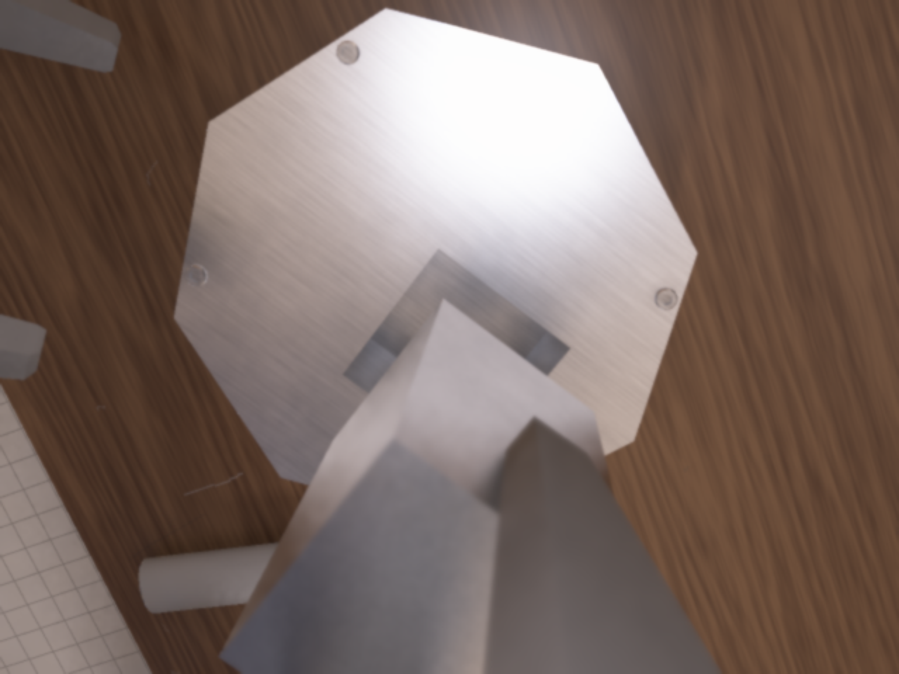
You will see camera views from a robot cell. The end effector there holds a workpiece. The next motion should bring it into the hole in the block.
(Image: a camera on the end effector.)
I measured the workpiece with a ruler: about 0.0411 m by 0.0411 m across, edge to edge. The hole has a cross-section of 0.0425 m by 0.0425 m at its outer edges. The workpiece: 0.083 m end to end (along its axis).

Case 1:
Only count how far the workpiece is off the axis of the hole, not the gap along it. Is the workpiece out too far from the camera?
Yes

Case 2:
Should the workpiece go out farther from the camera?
No

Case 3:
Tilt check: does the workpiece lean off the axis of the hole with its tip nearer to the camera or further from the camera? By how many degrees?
Further, 1°

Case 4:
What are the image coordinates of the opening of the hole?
(455, 361)

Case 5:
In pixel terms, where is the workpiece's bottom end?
(461, 426)

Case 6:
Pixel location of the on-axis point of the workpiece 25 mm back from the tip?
(454, 470)

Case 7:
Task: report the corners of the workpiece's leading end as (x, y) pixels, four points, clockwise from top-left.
(443, 298), (594, 411), (479, 545), (333, 440)

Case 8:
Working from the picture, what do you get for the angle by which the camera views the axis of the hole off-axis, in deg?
17°

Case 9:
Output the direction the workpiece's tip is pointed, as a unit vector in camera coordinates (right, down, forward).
[0.07, -0.25, 0.96]

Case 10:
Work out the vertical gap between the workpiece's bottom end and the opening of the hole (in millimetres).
39 mm

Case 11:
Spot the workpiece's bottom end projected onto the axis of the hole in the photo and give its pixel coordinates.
(443, 412)

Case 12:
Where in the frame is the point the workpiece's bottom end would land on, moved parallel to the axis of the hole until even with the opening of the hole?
(470, 373)

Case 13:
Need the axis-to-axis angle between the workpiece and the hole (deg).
1°
